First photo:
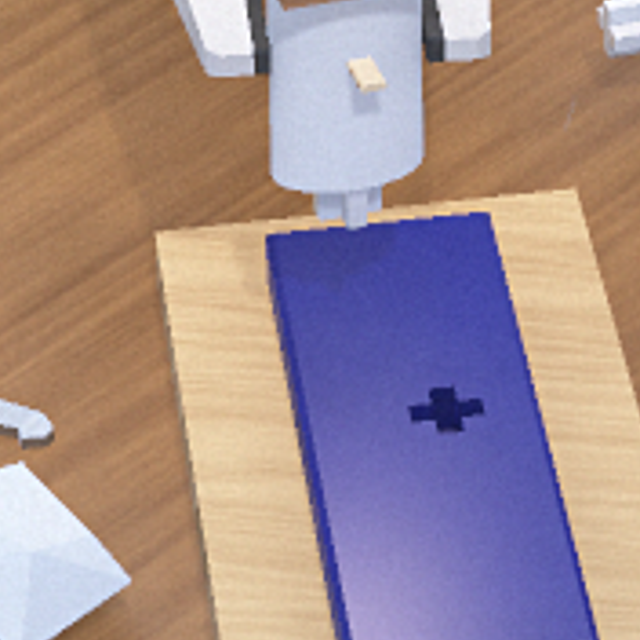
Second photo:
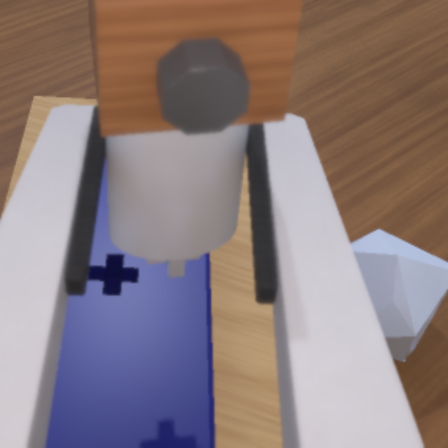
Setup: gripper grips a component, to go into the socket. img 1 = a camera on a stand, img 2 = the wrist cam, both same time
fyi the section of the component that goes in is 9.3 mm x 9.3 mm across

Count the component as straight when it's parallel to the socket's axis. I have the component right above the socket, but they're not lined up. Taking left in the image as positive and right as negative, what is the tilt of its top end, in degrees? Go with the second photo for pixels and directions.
2°
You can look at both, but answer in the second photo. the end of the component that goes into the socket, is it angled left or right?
right
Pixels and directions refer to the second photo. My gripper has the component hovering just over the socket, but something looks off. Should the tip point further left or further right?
Further left.
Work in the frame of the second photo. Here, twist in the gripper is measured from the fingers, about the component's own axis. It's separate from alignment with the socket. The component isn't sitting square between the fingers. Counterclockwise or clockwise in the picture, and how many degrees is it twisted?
Counterclockwise, 11°
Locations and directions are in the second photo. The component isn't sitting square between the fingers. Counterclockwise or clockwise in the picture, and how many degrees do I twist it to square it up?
Clockwise, 11°
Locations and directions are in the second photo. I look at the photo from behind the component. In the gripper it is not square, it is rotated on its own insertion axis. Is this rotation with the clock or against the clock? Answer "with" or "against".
against
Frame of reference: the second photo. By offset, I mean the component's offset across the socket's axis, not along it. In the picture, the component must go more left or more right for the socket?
More left
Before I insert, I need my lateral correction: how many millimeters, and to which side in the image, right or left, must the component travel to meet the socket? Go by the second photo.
10.9 mm, left
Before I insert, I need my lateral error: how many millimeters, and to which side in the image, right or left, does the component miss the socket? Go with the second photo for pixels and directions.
10.9 mm, right
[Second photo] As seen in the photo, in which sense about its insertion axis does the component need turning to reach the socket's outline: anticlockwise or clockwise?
clockwise
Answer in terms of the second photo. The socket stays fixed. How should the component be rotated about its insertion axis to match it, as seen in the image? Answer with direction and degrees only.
clockwise 10 degrees
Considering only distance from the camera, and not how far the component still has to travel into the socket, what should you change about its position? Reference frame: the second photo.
Move it farther from the camera
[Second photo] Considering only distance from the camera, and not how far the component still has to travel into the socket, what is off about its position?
It is too close to the camera
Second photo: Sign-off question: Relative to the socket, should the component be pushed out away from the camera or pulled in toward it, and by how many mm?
Out away from the camera, 15.1 mm
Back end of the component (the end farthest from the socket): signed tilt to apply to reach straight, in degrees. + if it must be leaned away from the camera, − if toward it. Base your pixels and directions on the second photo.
2°
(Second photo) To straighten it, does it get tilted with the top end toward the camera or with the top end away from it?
Top away
